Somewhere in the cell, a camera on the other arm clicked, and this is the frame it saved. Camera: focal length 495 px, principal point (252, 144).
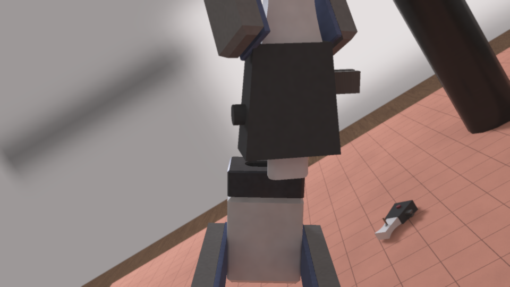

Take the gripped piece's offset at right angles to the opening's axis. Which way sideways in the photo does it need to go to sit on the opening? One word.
left
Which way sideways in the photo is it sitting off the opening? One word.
right
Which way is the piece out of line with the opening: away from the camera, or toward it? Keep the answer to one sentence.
It is out of line toward the camera.
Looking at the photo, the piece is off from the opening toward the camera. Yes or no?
Yes
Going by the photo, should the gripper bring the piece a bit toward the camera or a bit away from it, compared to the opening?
A bit away from the camera, 19 mm.
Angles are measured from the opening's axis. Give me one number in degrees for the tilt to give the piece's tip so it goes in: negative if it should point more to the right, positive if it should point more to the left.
+2°
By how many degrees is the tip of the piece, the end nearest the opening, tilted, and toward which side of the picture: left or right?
2° to the right
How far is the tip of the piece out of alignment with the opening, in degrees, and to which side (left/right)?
2 degrees, right
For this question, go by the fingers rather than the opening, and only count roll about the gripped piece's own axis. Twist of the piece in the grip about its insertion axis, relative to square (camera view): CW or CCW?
CW
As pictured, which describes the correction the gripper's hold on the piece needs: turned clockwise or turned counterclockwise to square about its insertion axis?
It needs to be turned counterclockwise.
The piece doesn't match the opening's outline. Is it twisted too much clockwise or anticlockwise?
anticlockwise
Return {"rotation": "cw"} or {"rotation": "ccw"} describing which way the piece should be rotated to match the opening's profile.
{"rotation": "cw"}
